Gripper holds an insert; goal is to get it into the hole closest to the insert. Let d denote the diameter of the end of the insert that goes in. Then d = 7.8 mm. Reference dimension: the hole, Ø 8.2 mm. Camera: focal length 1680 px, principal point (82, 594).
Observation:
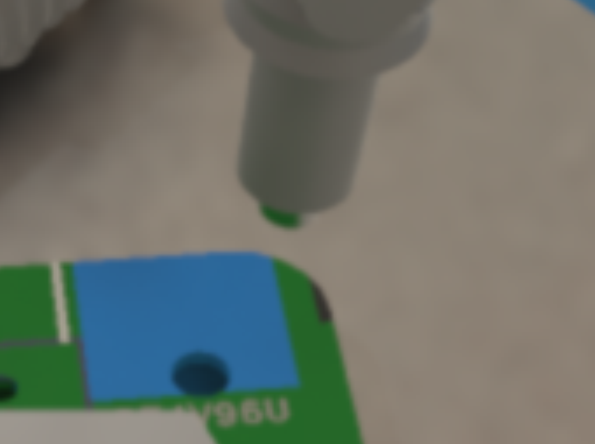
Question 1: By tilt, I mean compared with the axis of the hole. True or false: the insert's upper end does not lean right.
false
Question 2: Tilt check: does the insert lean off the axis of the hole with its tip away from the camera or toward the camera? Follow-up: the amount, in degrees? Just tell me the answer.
2 deg away
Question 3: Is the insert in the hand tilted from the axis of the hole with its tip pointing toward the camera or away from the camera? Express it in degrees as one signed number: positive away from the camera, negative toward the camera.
+2
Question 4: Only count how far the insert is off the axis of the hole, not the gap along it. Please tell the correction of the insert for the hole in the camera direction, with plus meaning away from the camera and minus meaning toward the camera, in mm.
-2 mm
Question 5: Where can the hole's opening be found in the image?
(200, 374)
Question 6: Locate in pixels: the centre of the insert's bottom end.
(288, 206)
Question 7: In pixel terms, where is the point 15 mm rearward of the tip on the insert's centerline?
(307, 110)
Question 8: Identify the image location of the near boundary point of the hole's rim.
(197, 397)
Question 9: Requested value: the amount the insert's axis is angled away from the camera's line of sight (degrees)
46
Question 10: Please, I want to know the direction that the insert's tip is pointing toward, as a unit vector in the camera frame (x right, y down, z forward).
[-0.03, 0.53, 0.85]
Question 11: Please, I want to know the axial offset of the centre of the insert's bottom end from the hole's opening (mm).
30
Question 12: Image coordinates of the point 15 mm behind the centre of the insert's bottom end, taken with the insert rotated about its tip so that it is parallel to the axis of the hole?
(302, 107)
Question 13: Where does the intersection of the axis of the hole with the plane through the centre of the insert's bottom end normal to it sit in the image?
(216, 209)
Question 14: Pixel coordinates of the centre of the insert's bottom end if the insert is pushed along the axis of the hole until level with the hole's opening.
(265, 371)
